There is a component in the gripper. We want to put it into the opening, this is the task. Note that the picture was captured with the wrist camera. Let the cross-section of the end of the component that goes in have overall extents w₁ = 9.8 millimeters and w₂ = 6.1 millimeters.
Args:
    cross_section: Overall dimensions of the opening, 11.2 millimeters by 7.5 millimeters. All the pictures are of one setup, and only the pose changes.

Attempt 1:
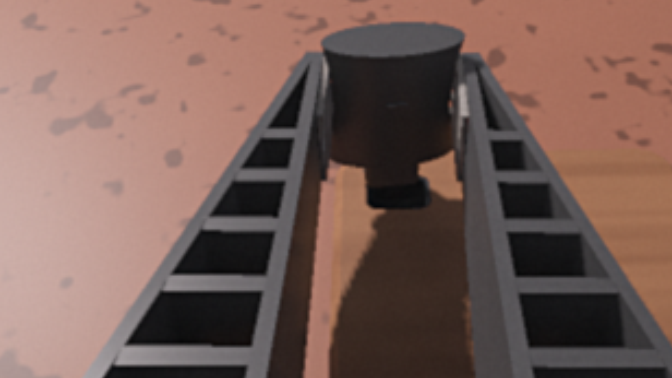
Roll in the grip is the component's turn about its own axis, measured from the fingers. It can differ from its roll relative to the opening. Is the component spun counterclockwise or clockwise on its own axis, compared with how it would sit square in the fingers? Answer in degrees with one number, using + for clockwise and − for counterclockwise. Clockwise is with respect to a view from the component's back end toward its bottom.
-8
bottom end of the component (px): (390, 173)

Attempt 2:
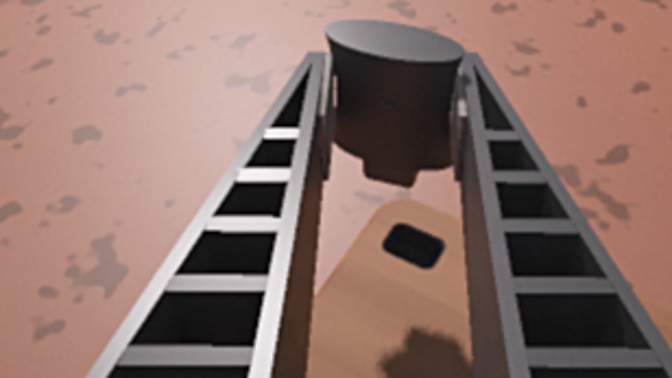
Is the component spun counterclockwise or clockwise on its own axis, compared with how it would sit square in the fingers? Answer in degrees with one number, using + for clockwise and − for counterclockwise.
17
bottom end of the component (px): (391, 172)

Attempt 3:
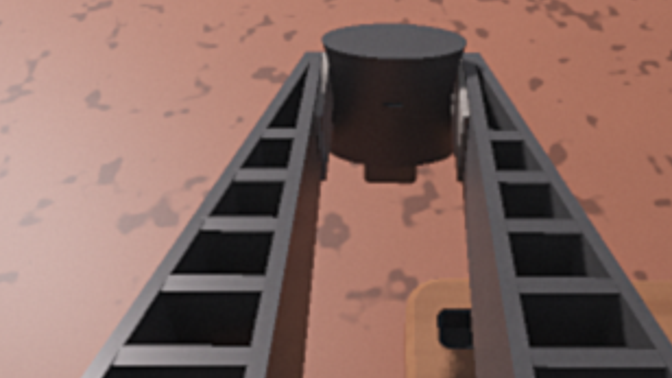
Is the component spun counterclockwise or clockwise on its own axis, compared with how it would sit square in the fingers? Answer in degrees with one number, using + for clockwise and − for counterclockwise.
0
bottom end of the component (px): (390, 171)

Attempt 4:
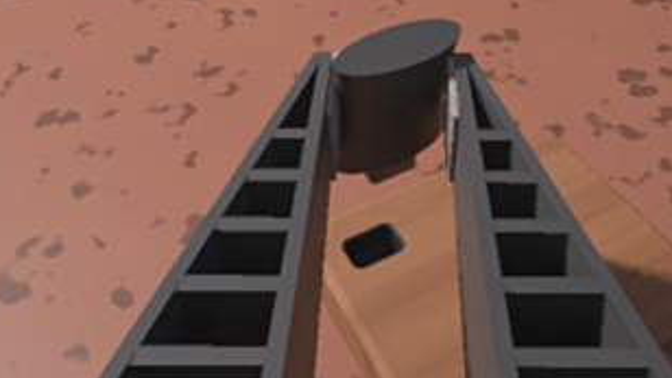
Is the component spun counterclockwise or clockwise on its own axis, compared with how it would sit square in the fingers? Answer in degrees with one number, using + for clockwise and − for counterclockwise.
-31
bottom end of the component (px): (386, 165)
